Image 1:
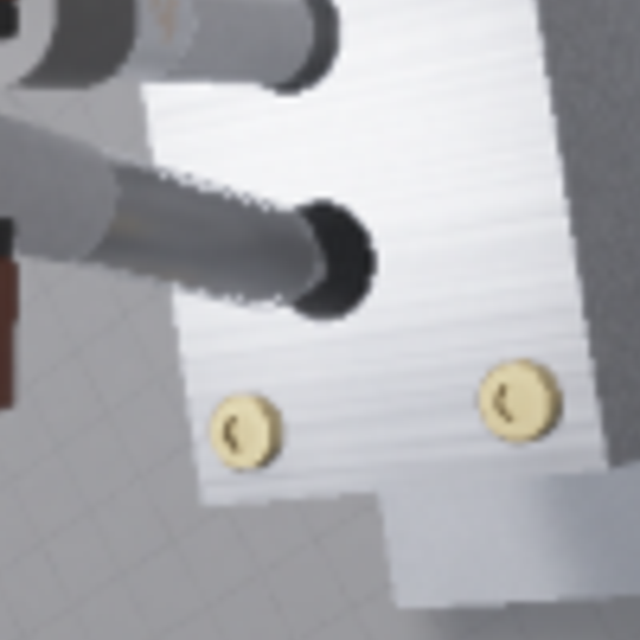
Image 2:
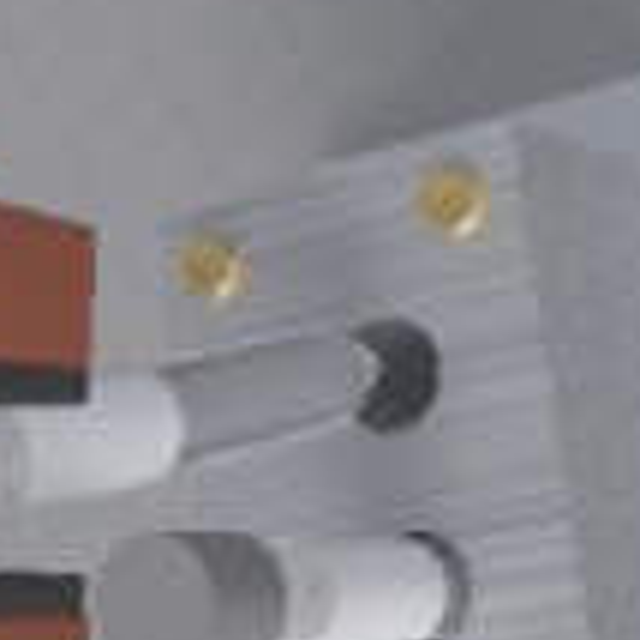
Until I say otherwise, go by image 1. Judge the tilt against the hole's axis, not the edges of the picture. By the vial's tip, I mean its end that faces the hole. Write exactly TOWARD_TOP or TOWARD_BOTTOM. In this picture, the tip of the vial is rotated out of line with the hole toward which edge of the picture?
TOWARD_BOTTOM
